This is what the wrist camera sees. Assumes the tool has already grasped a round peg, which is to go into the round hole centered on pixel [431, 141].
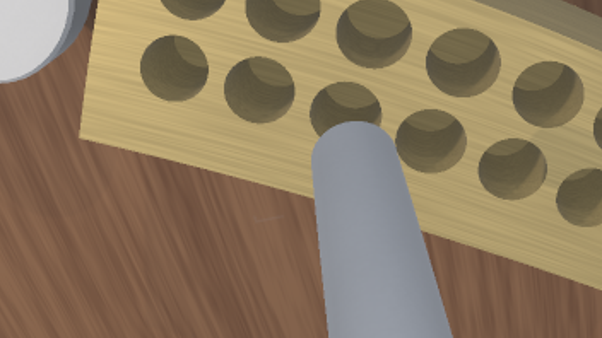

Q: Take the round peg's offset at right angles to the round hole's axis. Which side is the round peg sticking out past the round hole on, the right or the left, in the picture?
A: left

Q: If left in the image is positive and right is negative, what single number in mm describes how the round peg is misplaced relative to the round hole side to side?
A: +13 mm

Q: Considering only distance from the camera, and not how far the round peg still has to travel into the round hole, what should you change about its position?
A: Move it farther from the camera

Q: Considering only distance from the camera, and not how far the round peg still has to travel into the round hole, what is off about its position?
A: It is too close to the camera

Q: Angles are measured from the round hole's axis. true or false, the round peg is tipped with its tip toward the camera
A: true

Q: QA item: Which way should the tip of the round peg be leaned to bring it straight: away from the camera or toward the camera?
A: The tip should be leaned 3° away from the camera.

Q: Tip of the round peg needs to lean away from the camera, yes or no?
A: Yes

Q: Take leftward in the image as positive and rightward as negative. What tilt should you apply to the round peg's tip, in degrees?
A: -10°

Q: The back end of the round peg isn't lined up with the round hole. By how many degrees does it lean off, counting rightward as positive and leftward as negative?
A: +10°
